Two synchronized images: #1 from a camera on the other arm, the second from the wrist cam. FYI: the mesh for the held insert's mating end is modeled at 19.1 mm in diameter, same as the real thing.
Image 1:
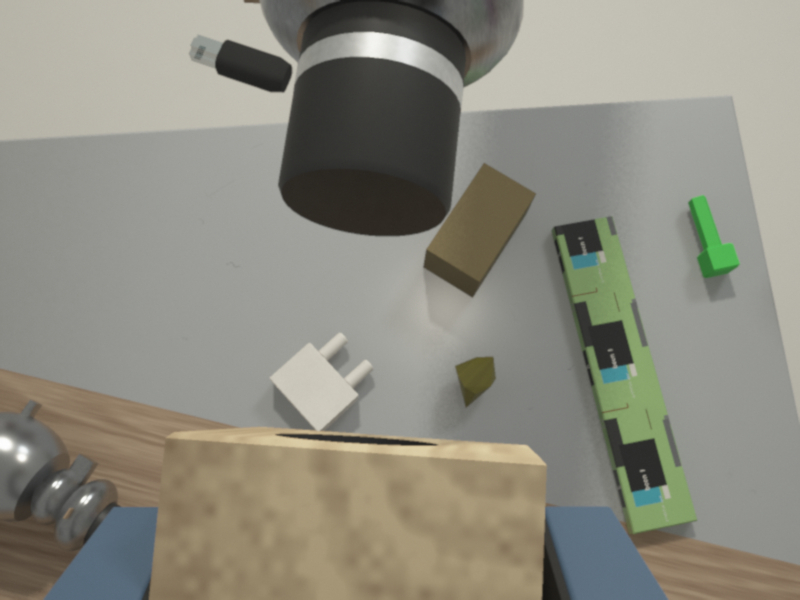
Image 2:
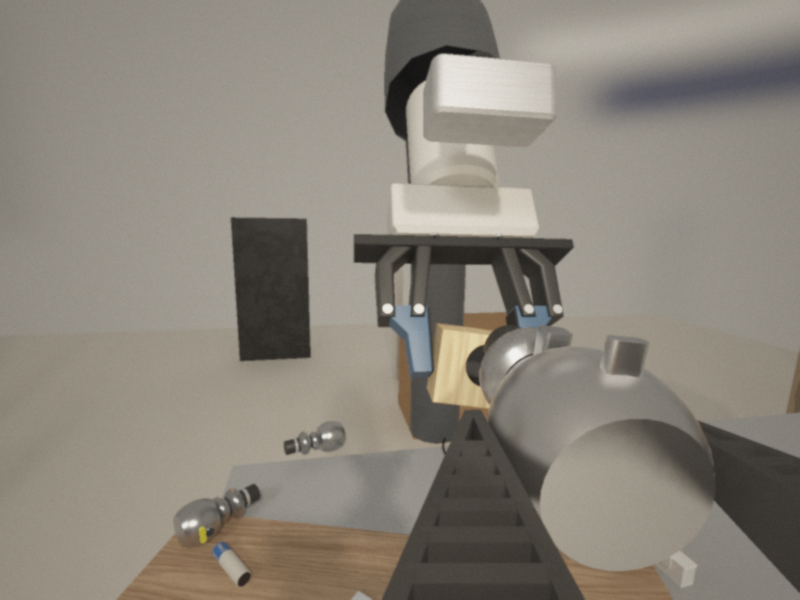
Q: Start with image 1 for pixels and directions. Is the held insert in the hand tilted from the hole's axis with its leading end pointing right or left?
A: Left

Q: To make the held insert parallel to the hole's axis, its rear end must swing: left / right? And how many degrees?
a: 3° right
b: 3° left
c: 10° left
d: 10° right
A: b

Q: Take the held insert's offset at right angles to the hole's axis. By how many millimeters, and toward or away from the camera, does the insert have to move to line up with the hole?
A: 13 mm away from the camera.

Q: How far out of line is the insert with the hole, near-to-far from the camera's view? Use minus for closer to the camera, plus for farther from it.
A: -13 mm

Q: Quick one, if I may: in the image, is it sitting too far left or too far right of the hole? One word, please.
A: left

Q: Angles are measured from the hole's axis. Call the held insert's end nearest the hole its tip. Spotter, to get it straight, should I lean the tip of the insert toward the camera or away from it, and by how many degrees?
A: Away from the camera, 8°

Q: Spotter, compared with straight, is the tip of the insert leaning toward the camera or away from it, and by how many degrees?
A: Toward the camera, 8°
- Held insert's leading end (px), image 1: [363, 205]
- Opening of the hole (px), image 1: [357, 439]
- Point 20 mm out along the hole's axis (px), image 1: [368, 277]
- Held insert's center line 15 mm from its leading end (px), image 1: [379, 85]
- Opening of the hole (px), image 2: [487, 366]
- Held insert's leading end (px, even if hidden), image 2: [507, 348]
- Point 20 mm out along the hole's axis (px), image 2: [500, 377]
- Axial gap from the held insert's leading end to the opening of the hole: 26 mm
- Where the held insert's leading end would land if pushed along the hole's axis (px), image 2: [489, 337]
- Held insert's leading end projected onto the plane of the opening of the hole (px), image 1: [346, 444]

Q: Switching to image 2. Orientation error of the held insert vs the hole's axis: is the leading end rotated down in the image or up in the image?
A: Up

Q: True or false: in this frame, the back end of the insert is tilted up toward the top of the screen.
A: False
